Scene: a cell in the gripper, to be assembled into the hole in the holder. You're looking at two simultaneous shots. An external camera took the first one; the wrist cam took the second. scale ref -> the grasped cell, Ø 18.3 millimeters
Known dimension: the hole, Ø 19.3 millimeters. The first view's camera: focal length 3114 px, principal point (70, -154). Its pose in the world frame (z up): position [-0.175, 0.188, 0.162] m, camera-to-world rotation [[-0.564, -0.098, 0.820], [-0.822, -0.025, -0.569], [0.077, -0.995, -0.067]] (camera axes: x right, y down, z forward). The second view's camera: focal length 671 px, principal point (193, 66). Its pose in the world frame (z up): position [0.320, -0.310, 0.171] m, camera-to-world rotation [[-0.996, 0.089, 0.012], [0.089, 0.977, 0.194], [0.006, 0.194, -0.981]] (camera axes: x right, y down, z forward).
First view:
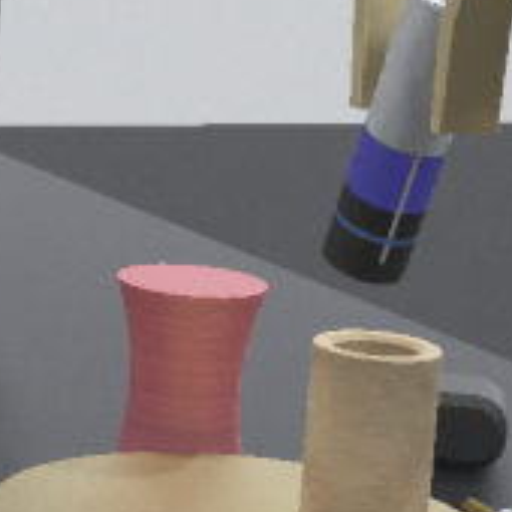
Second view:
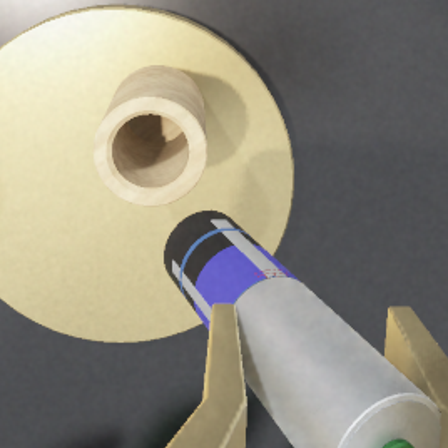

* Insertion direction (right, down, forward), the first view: [-0.08, 0.99, 0.07]
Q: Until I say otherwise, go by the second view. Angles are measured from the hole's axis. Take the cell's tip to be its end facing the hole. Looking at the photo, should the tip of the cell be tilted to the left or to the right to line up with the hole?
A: To the right.
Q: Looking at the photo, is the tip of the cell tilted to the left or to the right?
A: To the left.
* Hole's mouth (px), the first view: (377, 344)
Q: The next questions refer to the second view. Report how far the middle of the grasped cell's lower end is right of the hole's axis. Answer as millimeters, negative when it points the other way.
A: 13.3
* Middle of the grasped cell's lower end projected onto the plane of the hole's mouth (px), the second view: (200, 209)
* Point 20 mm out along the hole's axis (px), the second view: (144, 182)
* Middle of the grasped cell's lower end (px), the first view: (362, 262)
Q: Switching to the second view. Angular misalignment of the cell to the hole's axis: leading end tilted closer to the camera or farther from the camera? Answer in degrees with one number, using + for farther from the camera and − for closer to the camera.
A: 2
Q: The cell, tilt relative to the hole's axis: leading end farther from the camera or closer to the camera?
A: Farther
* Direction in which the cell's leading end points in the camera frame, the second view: [-0.37, -0.17, 0.91]
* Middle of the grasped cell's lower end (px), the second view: (202, 249)
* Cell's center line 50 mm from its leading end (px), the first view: (432, 58)
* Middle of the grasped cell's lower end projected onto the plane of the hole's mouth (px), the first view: (354, 361)
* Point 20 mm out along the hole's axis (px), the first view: (385, 254)
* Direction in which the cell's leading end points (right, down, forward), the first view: [-0.26, 0.89, 0.37]
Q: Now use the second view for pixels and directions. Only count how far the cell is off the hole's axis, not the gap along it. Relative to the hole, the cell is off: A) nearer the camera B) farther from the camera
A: B
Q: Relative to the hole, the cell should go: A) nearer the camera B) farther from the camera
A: A
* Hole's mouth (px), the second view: (150, 153)
